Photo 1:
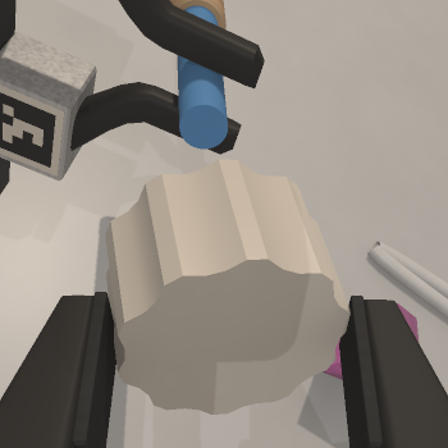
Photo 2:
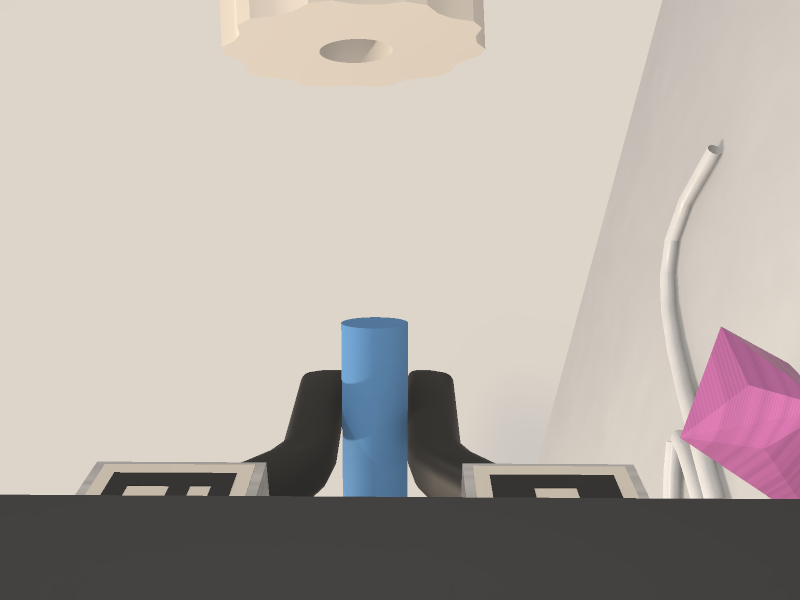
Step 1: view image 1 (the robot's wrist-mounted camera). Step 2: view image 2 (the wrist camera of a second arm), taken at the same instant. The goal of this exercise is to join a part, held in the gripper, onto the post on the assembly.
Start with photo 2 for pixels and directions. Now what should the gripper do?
Tilt the part's back end 2.2 degrees to the right and 6.9 degrees toward the viewer, pivoting on its leading end. Shift the part 2.1 mm to the right and 0.5 mm away from the viewer. Then slide it straight on.
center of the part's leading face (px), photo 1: [212, 254]
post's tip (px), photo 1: [203, 127]
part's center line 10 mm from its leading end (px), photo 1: [224, 304]
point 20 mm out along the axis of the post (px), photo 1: [208, 203]
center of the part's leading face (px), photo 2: [356, 51]
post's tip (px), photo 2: [374, 322]
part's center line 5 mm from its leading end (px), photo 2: [354, 10]
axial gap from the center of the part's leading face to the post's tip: 33.8 mm
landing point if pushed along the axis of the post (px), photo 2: [358, 323]
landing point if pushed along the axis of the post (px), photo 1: [203, 116]
